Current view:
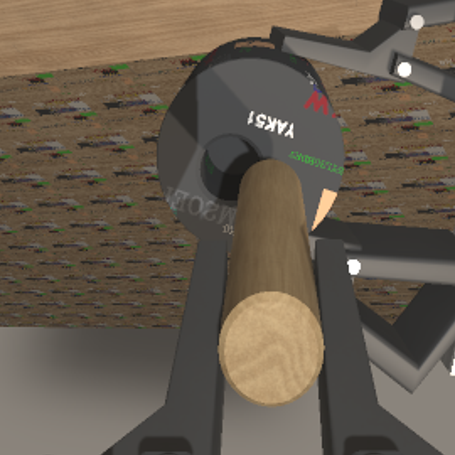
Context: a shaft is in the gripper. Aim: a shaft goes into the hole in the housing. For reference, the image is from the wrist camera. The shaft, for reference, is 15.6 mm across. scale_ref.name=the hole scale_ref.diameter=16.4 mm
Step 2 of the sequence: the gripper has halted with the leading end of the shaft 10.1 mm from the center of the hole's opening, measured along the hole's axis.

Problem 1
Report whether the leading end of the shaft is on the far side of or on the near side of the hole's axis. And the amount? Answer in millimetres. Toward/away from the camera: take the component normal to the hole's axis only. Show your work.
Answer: Leading end at (270, 190), hole at (230, 169)
Gap along the axis ≈ 10.1 mm
Pushed straight in, it lands at (270, 178)
Its miss has a component of 4.3 px to the far side
Scale that way ≈ 3.95 px/mm
Offset = 4.3 / 3.95 = 1.1 mm
=> far side, 1.1 mm

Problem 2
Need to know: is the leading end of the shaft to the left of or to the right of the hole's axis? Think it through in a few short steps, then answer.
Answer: Leading end at (270, 190), hole at (230, 169)
Gap along the axis ≈ 10.1 mm
Pushed straight in, it lands at (270, 178)
Its miss has a component of 40.7 px right
Scale that way ≈ 3.77 px/mm
Offset = 40.7 / 3.77 = 10.8 mm
=> right

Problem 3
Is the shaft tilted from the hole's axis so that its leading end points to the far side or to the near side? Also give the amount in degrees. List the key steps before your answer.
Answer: If it were straight, the shaft would be seen about 18° from end-on
It's seen about 17° from end-on
Its rear end leans 18 - 17 = 1° to the near side, so its leading end points to the far side
=> far side, 1°

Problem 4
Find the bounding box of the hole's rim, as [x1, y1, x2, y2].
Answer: [199, 138, 261, 202]

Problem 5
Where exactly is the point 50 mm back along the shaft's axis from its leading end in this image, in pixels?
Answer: (270, 279)

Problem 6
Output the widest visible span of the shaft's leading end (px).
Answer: 58 px

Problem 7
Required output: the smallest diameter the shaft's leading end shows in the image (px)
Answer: 54 px

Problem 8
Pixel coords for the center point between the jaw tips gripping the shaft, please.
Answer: (270, 281)

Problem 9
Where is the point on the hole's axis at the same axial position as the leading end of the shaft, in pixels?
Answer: (228, 182)
